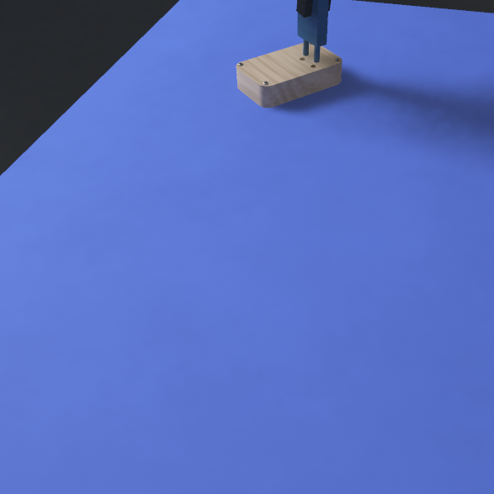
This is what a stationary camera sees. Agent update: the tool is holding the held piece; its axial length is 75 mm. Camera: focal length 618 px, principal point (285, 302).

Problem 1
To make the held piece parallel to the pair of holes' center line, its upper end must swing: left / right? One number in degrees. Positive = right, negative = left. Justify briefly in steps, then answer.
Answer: Tip at (311, 58)
30 mm back along its center line: (312, 23)
If it were straight, that would be at (311, 24)
The difference has a component of 0.6 px right
At about 1.17 px/mm, that's 0.6 / 1.17 = 0.5 mm
Its upper end leans asin(0.5 / 30) = 1° that way, so its tip points left
=> -1

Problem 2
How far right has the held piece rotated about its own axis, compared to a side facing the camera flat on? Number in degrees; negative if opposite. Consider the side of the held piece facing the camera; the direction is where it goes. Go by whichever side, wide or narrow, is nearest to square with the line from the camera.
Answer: 35

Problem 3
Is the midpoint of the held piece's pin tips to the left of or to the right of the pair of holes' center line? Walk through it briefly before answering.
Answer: Tip at (311, 58), pair of holes at (308, 62)
Gap along the axis ≈ 0.4 mm
Pushed straight in, it lands at (311, 58)
Its miss has a component of 2.9 px right
Scale that way ≈ 1.13 px/mm
Offset = 2.9 / 1.13 = 2.6 mm
=> right

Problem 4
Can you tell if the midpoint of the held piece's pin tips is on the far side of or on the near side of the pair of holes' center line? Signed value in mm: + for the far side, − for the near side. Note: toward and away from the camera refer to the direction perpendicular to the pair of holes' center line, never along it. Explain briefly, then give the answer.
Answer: Tip at (311, 58), pair of holes at (308, 62)
Gap along the axis ≈ 0.4 mm
Pushed straight in, it lands at (311, 58)
Its miss has a component of 3.9 px to the far side
Scale that way ≈ 0.51 px/mm
Offset = 3.9 / 0.51 = 7.6 mm
=> 7.6
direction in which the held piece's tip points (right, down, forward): [0.00, 0.71, 0.70]
